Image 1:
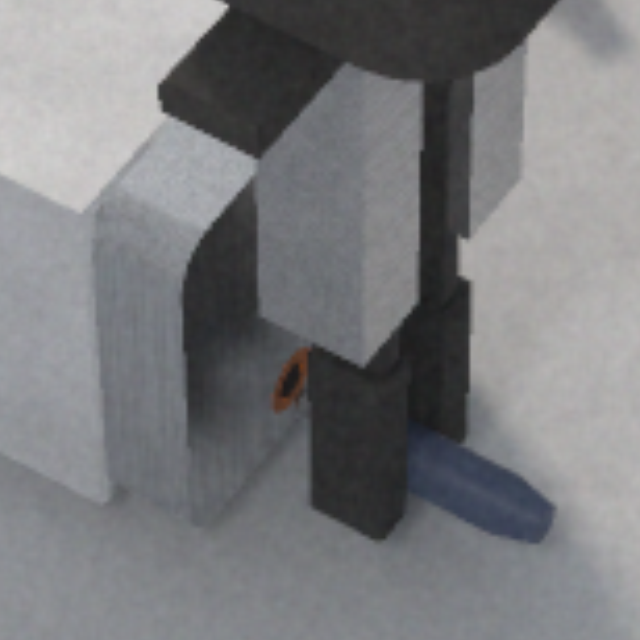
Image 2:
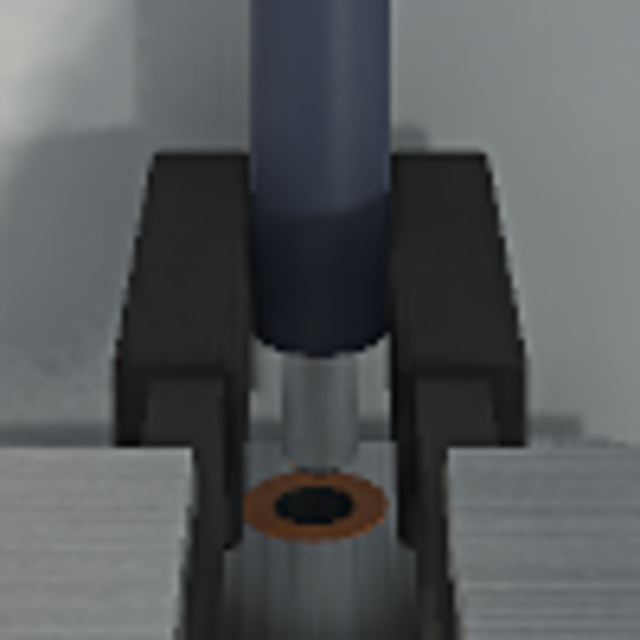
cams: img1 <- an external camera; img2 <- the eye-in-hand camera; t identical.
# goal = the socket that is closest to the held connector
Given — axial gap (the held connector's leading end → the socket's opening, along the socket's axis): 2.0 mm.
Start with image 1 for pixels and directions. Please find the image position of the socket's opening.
[291, 379]
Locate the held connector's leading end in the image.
[301, 399]
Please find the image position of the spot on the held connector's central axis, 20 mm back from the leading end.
[411, 456]
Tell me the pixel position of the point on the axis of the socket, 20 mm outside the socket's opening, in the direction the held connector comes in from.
[402, 435]
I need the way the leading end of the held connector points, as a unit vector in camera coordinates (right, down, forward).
[-0.85, -0.42, 0.32]
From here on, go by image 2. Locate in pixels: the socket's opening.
[314, 505]
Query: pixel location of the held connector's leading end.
[319, 463]
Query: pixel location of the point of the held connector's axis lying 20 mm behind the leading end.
[319, 214]
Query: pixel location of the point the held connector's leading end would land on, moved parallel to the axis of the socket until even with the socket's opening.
[320, 487]
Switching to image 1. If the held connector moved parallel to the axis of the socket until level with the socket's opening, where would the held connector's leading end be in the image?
[290, 393]
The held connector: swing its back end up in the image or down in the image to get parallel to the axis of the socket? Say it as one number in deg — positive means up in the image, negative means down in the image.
0.9
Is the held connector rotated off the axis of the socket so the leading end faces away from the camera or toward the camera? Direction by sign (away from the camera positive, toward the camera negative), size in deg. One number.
0.5
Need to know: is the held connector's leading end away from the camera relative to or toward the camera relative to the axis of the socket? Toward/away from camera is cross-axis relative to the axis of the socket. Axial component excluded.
away
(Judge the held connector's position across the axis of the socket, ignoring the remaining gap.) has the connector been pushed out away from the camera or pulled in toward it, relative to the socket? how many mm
pushed out away from the camera, 2.1 mm
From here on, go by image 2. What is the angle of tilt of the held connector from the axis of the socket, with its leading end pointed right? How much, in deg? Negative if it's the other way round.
-1.0
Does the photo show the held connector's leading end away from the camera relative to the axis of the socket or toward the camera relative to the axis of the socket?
away
